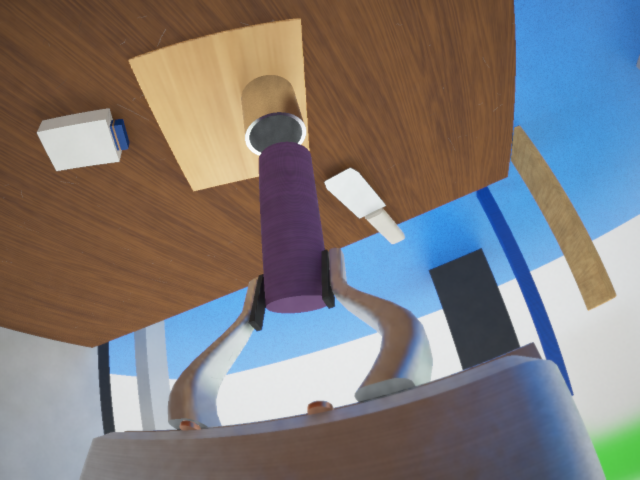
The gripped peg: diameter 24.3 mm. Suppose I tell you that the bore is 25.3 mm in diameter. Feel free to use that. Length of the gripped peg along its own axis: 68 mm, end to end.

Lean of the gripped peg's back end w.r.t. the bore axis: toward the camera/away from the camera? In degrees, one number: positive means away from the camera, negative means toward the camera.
2

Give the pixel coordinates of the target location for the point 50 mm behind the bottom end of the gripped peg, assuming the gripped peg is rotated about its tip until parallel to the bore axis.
(306, 256)

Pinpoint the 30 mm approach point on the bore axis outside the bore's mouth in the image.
(286, 184)

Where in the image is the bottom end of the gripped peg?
(284, 159)

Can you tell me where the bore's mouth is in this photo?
(275, 136)

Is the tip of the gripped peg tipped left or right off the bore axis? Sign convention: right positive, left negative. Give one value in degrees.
6

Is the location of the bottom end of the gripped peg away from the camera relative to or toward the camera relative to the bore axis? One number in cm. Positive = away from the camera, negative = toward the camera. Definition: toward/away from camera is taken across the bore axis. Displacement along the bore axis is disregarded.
0.5

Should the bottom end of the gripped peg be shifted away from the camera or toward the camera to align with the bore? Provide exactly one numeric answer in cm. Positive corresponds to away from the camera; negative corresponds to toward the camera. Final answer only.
-0.5

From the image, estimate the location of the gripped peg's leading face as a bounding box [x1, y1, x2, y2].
[258, 141, 311, 175]

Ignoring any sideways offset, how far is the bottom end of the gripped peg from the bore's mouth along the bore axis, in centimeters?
1.1 cm

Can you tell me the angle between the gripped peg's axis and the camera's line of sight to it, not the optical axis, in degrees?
50°

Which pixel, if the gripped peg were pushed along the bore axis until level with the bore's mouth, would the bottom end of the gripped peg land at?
(281, 143)

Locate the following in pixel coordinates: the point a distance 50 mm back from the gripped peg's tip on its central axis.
(294, 260)

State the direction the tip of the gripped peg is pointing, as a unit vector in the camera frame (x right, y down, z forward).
[-0.12, -0.89, 0.43]
